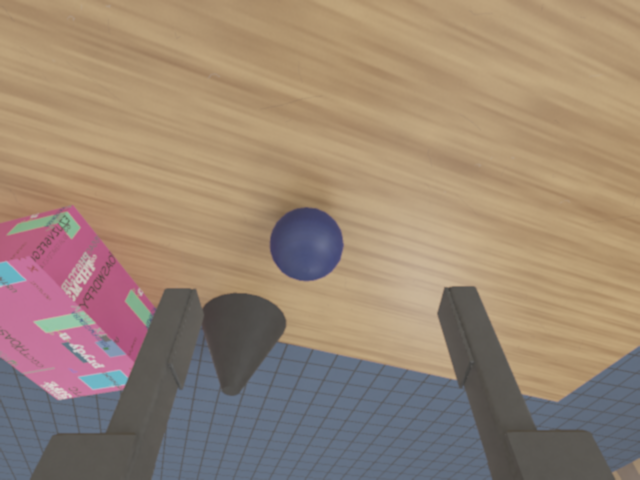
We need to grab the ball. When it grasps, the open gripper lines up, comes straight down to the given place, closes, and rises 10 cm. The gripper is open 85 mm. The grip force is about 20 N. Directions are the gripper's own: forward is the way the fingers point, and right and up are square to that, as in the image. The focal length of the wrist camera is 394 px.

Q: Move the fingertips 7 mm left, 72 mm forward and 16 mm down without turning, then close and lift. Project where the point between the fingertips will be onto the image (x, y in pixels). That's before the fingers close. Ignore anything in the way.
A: (305, 217)

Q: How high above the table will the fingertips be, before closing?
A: 28 mm

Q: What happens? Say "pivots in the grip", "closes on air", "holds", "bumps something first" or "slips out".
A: slips out

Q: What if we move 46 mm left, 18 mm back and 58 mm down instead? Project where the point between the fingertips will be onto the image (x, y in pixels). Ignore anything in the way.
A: (210, 430)

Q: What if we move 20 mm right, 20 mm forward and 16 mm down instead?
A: (368, 290)

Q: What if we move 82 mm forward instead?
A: (319, 181)

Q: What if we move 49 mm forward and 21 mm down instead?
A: (320, 254)
